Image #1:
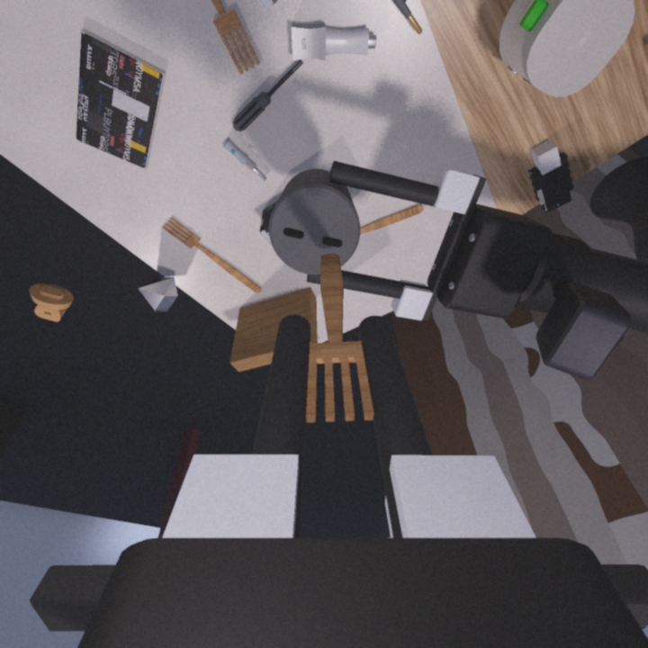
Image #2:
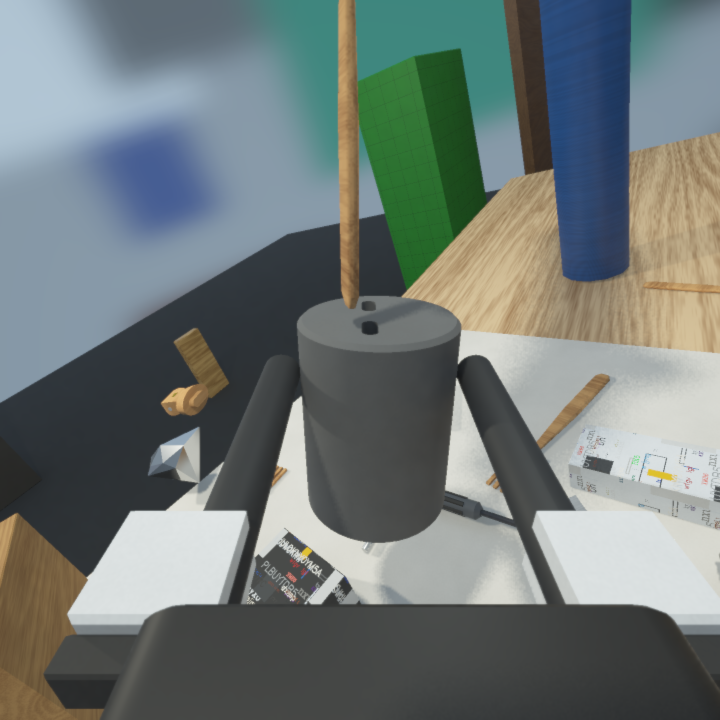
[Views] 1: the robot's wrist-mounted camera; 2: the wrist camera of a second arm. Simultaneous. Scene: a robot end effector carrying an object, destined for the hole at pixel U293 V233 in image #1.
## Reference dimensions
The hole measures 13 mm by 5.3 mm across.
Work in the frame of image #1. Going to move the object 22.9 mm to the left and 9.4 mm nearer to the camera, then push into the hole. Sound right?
No. Twist the object 16 degrees clockwise, as seen from its back end. Then make that move, and slide it straight in.
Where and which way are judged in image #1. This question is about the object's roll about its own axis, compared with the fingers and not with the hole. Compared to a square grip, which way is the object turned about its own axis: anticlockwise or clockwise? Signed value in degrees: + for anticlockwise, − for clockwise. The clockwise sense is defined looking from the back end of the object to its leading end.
3
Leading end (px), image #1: (330, 255)
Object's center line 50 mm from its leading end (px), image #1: (332, 289)
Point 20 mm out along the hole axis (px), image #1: (291, 243)
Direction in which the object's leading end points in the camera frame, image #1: [-0.01, -0.47, 0.88]
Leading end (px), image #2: (350, 305)
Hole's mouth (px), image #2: (368, 305)
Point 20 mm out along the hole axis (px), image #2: (369, 250)
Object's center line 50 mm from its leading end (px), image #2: (348, 121)
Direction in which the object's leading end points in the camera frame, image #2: [0.00, 0.92, 0.39]
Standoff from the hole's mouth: 7.2 mm
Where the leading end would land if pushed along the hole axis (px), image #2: (350, 327)
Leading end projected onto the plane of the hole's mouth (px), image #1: (329, 251)
